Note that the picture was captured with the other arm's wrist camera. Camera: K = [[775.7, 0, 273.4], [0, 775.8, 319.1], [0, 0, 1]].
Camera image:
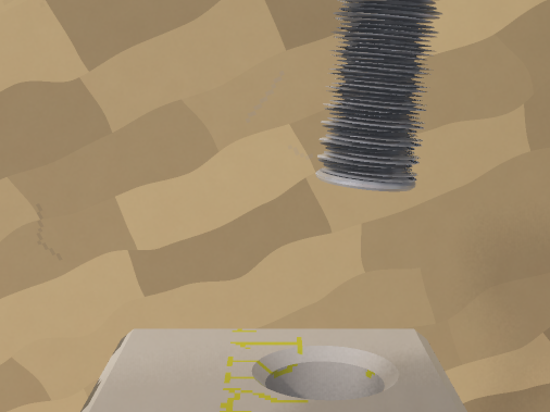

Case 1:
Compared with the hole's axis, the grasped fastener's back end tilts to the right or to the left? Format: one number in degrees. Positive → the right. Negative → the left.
+5
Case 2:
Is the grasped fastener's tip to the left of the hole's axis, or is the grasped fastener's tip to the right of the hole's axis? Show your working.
Tip at [365, 183], hole at [324, 370]
Gap along the axis ≈ 11.3 mm
Pushed straight in, it lands at [358, 366]
Its miss has a component of 33.4 px to the right
Scale that way ≈ 16.23 px/mm
Offset = 33.4 / 16.23 = 2.1 mm
Answer: Right
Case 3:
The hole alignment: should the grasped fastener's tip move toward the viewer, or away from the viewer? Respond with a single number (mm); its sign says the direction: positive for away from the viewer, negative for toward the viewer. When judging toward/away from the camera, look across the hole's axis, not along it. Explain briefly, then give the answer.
Tip at [365, 183], hole at [324, 370]
Gap along the axis ≈ 11.3 mm
Pushed straight in, it lands at [358, 366]
Its miss has a component of 5.6 px away from the viewer
Scale that way ≈ 5.94 px/mm
Offset = 5.6 / 5.94 = 0.9 mm
Answer: -0.9
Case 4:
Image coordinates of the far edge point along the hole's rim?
[326, 349]
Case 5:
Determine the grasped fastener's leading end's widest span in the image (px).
101 px
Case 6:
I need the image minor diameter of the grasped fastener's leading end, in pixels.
13 px
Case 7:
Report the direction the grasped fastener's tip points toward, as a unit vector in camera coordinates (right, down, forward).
[-0.09, 0.95, 0.31]
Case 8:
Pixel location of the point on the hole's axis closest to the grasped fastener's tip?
[329, 184]
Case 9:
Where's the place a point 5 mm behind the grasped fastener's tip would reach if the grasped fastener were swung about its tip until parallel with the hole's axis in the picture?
[368, 92]
